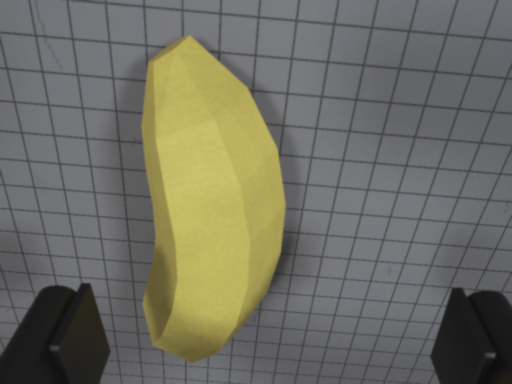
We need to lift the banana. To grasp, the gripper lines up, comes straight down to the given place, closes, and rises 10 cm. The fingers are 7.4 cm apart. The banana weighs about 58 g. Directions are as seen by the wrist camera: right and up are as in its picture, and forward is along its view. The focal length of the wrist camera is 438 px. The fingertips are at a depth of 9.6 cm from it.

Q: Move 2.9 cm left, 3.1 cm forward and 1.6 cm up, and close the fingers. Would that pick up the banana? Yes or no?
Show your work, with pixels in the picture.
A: Open fingertips: [40, 232] and [292, 234]
Their height above the table: 1.0 cm
Way in: clear.
The fingers overlap it by 2.1 cm from their tips.
Width at the pads: 3.5 cm
Once gripped, the pads press on it head-on.
Weight: about 58 g
Center of mass: [206, 240], 0.2 cm horizontally from the middle of where it's gripped
The pads can hold that.
Answer: Yes
